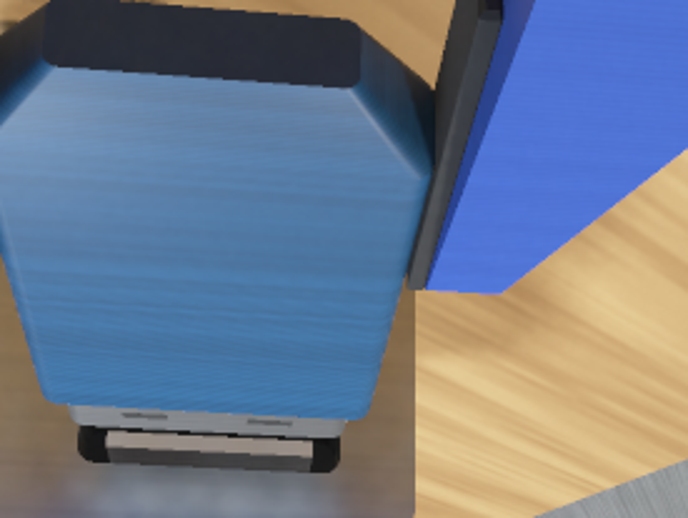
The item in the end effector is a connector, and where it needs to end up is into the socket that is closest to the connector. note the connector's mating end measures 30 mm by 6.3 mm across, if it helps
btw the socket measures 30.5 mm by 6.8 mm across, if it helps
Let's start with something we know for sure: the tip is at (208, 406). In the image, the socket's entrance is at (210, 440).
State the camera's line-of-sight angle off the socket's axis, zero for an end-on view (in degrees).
26°
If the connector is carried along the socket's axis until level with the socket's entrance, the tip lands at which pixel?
(209, 439)
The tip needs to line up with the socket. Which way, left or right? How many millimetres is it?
0.0 mm
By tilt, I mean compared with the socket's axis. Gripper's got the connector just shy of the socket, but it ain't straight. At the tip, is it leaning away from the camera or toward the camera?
Toward
